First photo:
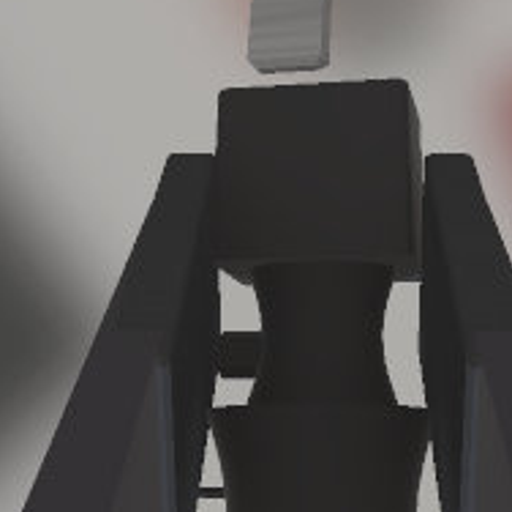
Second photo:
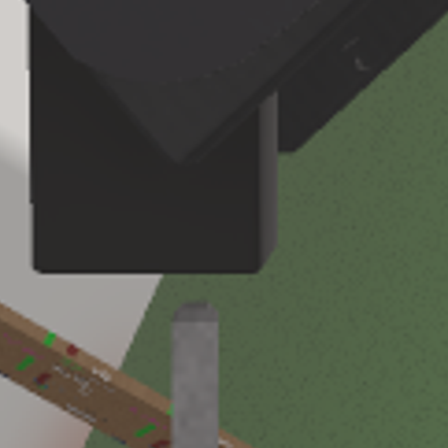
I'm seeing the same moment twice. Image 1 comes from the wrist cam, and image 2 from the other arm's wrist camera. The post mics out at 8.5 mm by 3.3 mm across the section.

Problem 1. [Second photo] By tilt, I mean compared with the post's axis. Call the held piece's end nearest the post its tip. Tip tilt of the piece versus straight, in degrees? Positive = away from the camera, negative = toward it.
+2°
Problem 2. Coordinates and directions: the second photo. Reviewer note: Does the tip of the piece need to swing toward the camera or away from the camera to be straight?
The tip needs to swing 2° toward the camera.
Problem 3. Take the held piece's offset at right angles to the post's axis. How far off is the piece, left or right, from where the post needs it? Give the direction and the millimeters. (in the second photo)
2.2 mm left
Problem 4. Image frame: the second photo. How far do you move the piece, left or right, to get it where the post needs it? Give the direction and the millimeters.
2.2 mm right
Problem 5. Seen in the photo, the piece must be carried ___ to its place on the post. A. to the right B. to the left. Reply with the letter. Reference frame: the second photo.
A
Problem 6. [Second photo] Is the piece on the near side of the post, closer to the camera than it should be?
Yes
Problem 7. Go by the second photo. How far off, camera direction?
3.6 mm too close to the camera.
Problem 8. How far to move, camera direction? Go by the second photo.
3.6 mm away from the camera.
